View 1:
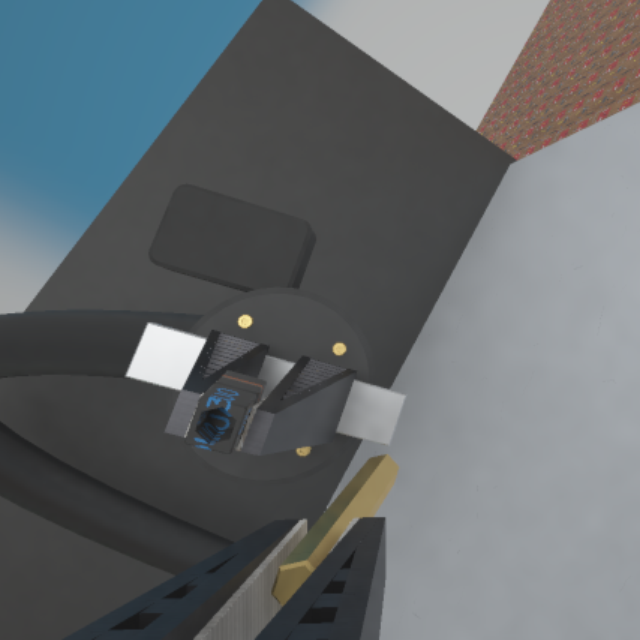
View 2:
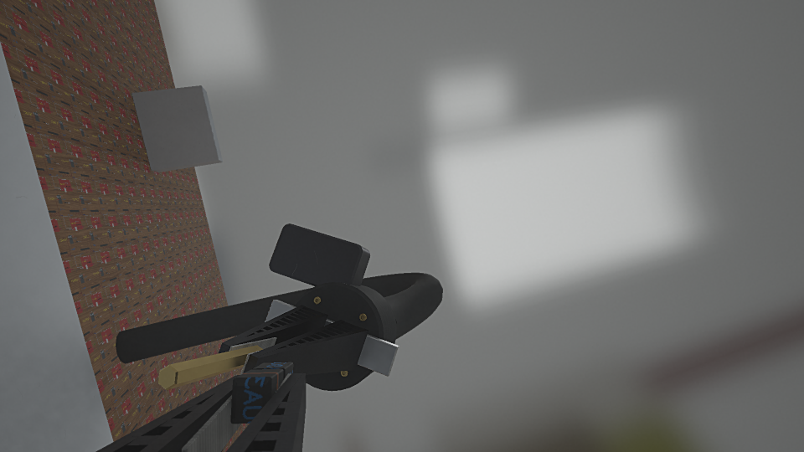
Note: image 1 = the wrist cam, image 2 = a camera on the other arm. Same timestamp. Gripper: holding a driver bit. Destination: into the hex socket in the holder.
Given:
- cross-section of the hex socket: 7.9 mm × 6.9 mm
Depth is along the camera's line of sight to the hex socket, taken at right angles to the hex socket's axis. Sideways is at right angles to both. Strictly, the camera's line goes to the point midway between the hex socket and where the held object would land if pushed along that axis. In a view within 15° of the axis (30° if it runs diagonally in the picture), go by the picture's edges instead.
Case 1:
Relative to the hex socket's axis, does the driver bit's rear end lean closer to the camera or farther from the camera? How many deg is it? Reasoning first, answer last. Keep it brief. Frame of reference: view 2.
Leading end at (166, 377)
30 mm back along its center line: (226, 361)
If it were straight, that would be at (210, 361)
The difference has a component of 15.8 px closer to the camera
At about 2.79 px/mm, that's 15.8 / 2.79 = 5.7 mm
Its rear end leans asin(5.7 / 30) = 11° that way, so its leading end points farther from the camera
Answer: 11° closer
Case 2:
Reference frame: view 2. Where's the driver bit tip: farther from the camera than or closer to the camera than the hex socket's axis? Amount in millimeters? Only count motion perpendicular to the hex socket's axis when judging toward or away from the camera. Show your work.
View 2: leading end at (166, 377), hex socket at (277, 380)
View 1: leading end at (382, 470), hex socket at (215, 425)
Let g be the gap along the axis, d the offset away from view 2's camera, and s the offset downward in view 2
s ≈ -15.2 mm
In view 2 it looks -24.8 mm out along the axis: 0.31 g - 0.93 d - 0.18 s = -24.8
In view 1 it looks -10.3 mm out along the axis: 0.35 g + 0.08 d + 0.93 s = -10.3
Solving: g = 3.9 mm, d = 30.9 mm
Answer: 30.9 mm farther
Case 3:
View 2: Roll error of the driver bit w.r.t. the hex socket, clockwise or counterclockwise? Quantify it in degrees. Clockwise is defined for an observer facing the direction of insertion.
1° counterclockwise
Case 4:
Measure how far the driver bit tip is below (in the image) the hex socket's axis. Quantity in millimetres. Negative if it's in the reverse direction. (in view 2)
-15.2
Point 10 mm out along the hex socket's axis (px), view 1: (202, 441)
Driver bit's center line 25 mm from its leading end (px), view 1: (350, 515)
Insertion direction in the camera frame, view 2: [0.04, -0.18, -0.98]
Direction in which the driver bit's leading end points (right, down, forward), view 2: [-0.17, -0.18, -0.97]
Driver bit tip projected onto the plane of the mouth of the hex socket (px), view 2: (158, 380)
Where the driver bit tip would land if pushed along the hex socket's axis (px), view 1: (382, 463)
